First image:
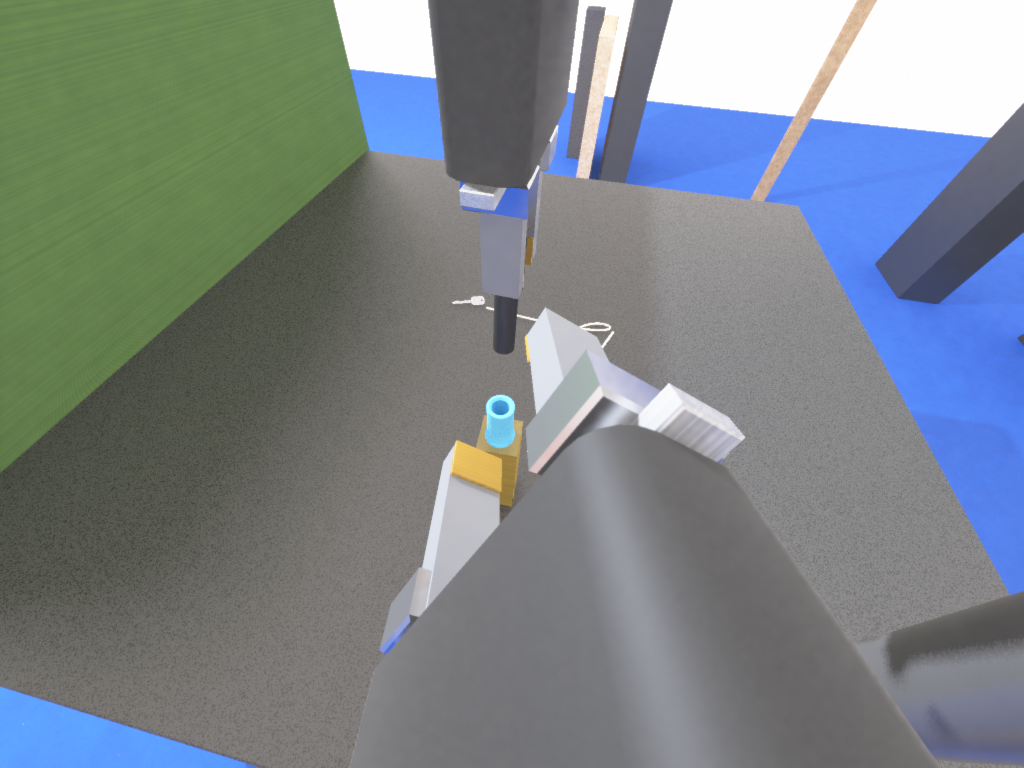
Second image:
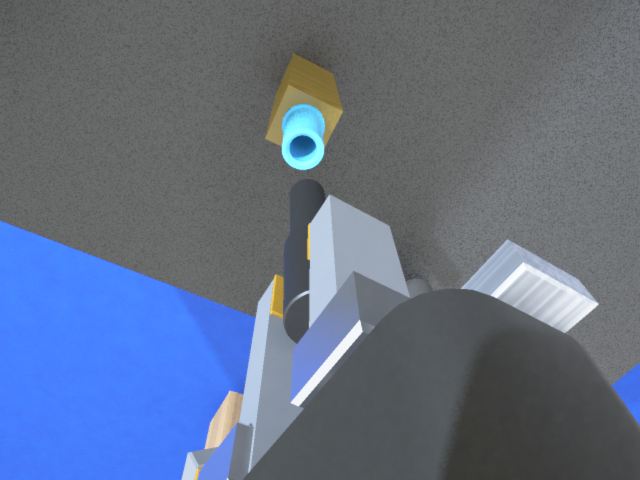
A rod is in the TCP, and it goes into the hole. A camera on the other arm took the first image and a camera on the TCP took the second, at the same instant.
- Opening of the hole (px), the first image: (500, 406)
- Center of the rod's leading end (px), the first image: (503, 348)
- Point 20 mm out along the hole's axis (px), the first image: (500, 392)
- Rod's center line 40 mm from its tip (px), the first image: (506, 301)
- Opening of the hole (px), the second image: (302, 149)
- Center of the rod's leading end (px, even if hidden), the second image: (307, 194)
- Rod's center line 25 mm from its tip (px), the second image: (309, 218)
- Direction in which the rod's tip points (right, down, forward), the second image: [-0.07, -0.46, 0.89]
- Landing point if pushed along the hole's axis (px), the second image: (306, 143)
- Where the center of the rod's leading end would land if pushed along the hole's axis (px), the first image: (502, 402)
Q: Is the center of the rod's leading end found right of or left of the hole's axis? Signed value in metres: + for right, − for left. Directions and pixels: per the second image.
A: +0.002
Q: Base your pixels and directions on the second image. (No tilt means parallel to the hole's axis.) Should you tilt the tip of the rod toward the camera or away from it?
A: toward
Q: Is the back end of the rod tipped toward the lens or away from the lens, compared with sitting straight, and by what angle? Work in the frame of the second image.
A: Toward the lens, 4°
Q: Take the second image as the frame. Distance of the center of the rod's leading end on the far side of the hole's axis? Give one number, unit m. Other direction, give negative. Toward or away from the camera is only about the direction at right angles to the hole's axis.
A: -0.003
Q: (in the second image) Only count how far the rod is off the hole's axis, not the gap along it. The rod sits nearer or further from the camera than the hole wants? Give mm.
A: Nearer, 3 mm.
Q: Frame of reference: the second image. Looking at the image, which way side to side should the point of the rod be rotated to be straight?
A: Right
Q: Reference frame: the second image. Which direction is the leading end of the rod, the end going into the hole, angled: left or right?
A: left
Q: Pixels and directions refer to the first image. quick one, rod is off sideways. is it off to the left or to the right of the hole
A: to the right
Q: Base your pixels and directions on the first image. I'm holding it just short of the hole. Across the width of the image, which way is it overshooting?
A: To the right.
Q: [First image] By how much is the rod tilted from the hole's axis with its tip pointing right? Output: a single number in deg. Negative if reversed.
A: -1
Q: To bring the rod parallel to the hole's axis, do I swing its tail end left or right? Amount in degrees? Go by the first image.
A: Left, 1 deg
